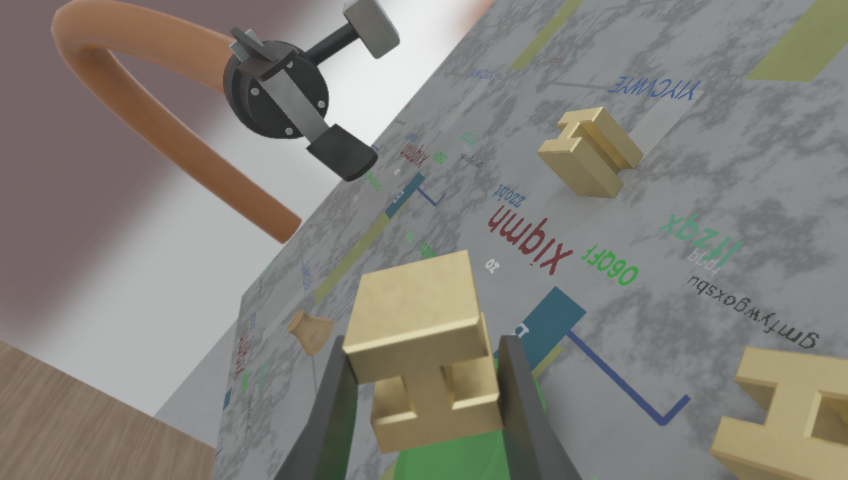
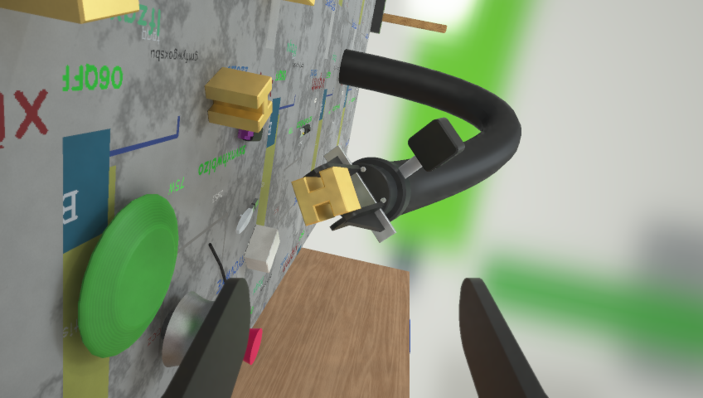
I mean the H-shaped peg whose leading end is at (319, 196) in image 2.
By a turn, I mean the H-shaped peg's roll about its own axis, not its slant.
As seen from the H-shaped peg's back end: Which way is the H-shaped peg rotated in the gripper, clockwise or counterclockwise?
Counterclockwise

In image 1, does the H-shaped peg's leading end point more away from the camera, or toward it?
Away

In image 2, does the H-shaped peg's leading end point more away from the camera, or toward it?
Toward
